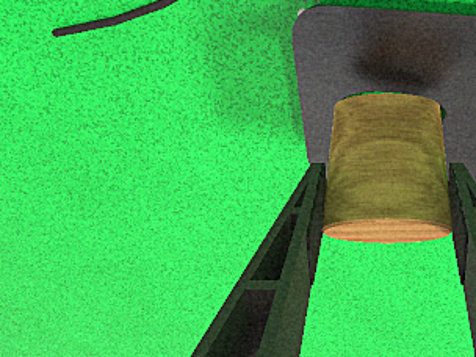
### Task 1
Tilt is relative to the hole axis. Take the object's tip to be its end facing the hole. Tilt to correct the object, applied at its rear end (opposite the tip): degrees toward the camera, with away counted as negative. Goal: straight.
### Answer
6°
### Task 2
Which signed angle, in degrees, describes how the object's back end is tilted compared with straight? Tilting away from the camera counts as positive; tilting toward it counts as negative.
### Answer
+6°
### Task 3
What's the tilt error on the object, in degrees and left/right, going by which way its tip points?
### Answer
9° left
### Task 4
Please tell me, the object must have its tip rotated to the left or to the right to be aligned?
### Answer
To the right.
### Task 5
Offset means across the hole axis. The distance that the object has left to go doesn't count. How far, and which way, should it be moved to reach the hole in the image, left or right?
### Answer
2.4 mm right
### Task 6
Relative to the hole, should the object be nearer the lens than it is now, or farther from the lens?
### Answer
Farther
